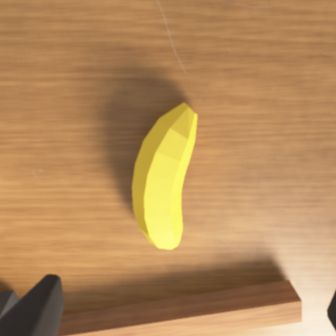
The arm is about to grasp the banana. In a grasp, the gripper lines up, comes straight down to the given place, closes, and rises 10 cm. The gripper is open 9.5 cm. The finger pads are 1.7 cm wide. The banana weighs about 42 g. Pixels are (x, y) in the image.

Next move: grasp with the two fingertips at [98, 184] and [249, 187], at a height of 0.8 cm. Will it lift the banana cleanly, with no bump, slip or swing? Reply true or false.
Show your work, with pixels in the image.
Way in: clear.
The fingers overlap it by 1.8 cm from their tips.
Width at the pads: 3.0 cm
Once gripped, the pads press on it head-on.
Weight: about 42 g
Center of mass: [162, 187], 0.3 cm horizontally from the middle of where it's gripped
The pads can hold that.
Answer: true
